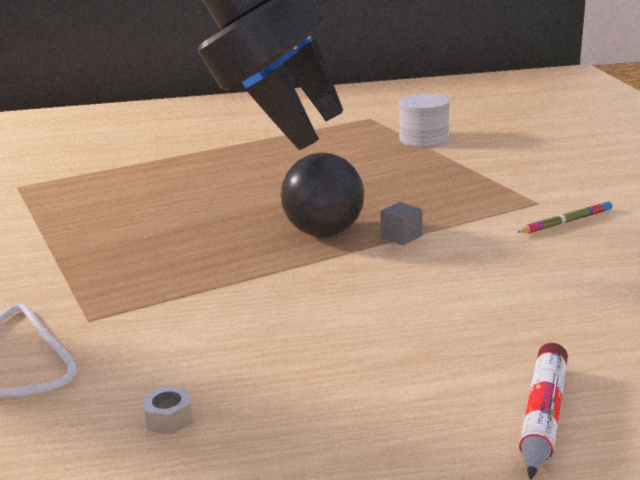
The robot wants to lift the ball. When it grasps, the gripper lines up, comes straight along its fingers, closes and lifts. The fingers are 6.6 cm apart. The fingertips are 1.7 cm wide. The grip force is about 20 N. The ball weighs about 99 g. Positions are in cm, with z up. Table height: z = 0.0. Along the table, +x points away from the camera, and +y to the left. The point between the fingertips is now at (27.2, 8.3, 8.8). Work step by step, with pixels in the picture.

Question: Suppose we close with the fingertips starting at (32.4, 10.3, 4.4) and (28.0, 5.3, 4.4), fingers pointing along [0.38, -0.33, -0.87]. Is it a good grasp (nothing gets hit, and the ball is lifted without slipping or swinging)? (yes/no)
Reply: Open fingertips: (301, 161) and (361, 177)
Their height above the table: 4.4 cm
Way in: a finger hits the ball at (346, 164).
Answer: no
